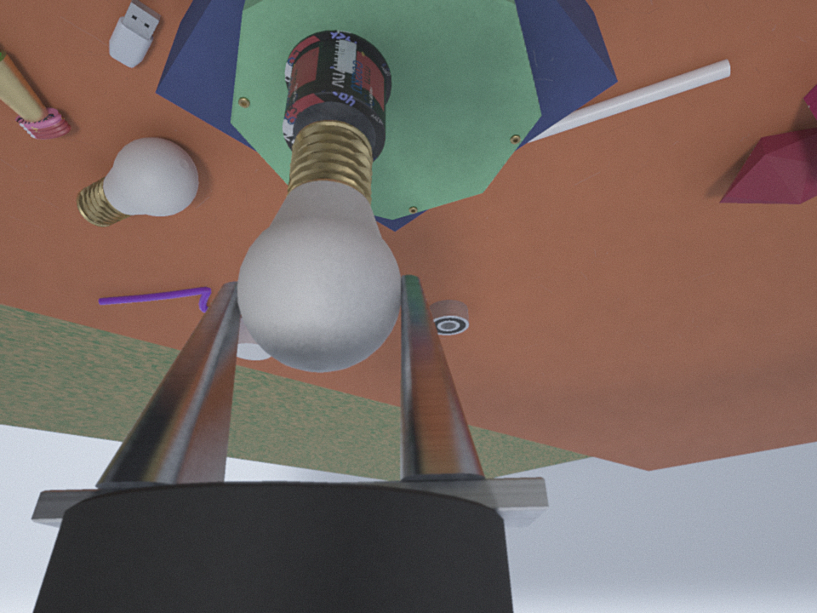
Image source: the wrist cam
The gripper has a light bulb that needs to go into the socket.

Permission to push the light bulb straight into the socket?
Yes. It's lined up and straight, so slide it straight in.
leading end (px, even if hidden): [333, 149]
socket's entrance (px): [334, 136]
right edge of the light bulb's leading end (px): [369, 154]
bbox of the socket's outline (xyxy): [292, 102, 375, 166]
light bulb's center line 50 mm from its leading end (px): [322, 279]
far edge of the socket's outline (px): [332, 166]
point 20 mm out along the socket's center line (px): [331, 181]
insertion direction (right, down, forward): [-0.02, -0.87, 0.50]
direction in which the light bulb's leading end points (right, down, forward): [-0.02, -0.87, 0.50]
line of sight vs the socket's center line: 42.0 deg

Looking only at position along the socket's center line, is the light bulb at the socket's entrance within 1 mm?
no
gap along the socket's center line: 6 mm
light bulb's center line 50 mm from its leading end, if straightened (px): [323, 279]
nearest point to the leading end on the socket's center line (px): [333, 149]
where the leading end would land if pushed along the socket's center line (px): [334, 136]
